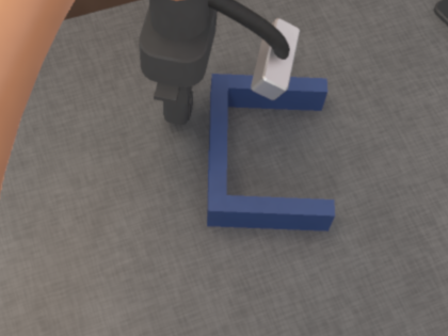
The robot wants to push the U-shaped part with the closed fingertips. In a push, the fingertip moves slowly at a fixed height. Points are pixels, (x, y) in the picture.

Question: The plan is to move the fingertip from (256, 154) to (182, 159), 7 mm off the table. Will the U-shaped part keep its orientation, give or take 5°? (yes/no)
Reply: yes
